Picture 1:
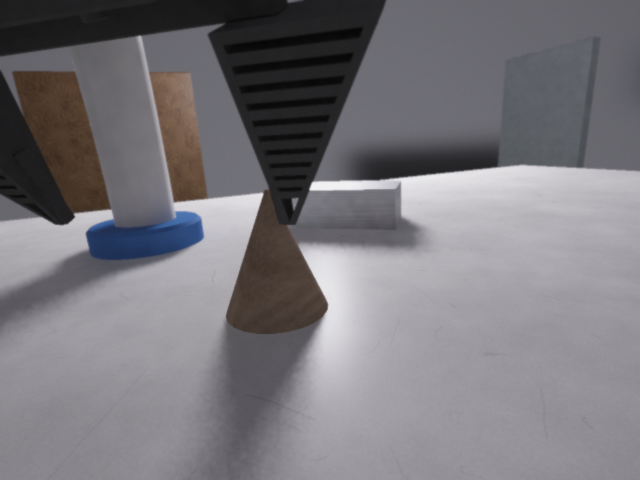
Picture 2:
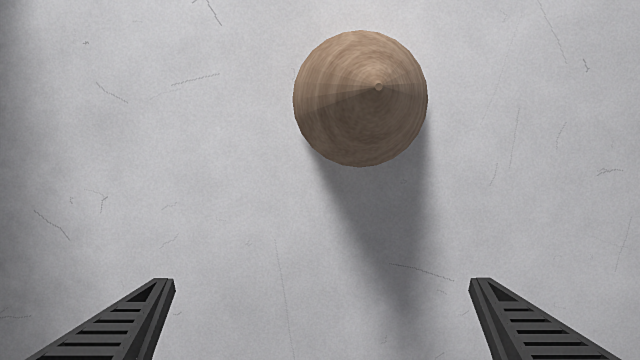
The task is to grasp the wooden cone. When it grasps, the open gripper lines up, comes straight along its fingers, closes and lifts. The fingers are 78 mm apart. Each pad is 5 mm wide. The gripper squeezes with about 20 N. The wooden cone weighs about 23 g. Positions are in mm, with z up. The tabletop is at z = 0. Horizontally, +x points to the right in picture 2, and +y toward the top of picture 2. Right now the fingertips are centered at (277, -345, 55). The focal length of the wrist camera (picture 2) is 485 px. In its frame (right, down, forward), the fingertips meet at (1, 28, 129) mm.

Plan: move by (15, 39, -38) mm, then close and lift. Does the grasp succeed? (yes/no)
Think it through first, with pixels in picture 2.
Open fingertips: (251, 135) and (484, 135)
Their height above the table: 18 mm
Way in: clear.
The fingers overlap it by 8 mm from their tips.
They meet a corner or a slope.
That's too steep for friction to hold.
Answer: no

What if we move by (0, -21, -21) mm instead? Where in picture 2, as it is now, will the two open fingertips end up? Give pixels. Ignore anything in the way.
(198, 328) and (448, 328)

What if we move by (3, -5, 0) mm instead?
(185, 301) and (477, 301)

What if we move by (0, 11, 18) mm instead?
(149, 262) and (494, 262)

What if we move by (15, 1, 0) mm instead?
(231, 279) and (525, 279)

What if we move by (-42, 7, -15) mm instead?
(46, 246) and (311, 245)

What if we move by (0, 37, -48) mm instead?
(212, 138) and (431, 138)

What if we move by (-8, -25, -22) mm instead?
(173, 339) and (419, 338)

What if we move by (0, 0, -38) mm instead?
(208, 248) and (435, 248)
